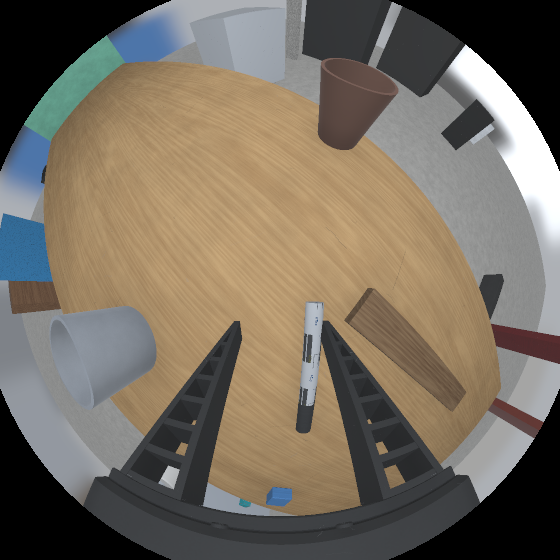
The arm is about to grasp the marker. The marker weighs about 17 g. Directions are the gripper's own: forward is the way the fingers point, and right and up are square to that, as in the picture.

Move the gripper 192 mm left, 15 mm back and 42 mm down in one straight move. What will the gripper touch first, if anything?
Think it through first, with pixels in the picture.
Path of the gripper's tip: (281, 330) to (110, 354)
Height above the table: 28 mm to 28 mm
After 94 mm, a finger hits the mug at (89, 381).
Answer: The mug
